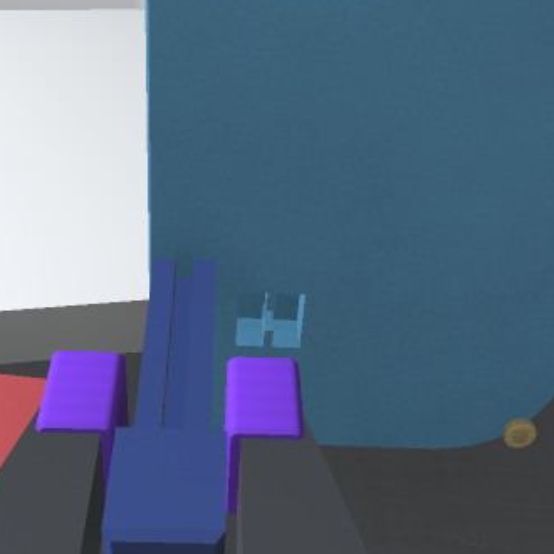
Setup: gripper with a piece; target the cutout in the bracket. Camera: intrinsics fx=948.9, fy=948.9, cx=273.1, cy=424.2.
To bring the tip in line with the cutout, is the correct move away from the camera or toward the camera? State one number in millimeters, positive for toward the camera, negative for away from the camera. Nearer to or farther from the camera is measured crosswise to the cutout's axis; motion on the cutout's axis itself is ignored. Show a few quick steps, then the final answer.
Tip at (184, 285), cutout at (269, 320)
Gap along the axis ≈ 2.0 mm
Pushed straight in, it lands at (185, 277)
Its miss has a component of 41.3 px toward the camera
Scale that way ≈ 5.3 px/mm
Offset = 41.3 / 5.3 = 7.8 mm
So: -7.8
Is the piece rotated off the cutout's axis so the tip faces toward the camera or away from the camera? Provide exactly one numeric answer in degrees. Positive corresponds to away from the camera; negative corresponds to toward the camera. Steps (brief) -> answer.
Tip at (184, 285)
50 mm back along its center line: (167, 530)
If it were straight, that would be at (167, 530)
The difference has a component of 0.0 px toward the camera
At about 5.94 px/mm, that's 0.0 / 5.94 = 0.0 mm
Its rear end leans asin(0.0 / 50) = 0° that way
So: 0
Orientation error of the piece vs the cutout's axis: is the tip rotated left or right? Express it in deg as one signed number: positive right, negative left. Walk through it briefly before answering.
Tip at (184, 285)
50 mm back along its center line: (167, 530)
If it were straight, that would be at (167, 530)
The difference has a component of 0.0 px left
At about 8.85 px/mm, that's 0.0 / 8.85 = 0.0 mm
Its rear end leans asin(0.0 / 50) = 0° that way
So: 0
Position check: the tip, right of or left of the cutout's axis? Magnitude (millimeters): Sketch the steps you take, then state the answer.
Tip at (184, 285), cutout at (269, 320)
Gap along the axis ≈ 2.0 mm
Pushed straight in, it lands at (185, 277)
Its miss has a component of 85.0 px left
Scale that way ≈ 6.36 px/mm
Offset = 85.0 / 6.36 = 13.4 mm
So: 13.4 mm left
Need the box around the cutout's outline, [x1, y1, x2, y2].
[235, 292, 305, 347]
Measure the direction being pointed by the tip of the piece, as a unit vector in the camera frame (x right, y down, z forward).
[-0.03, -0.67, 0.75]
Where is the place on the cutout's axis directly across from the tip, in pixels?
(270, 328)
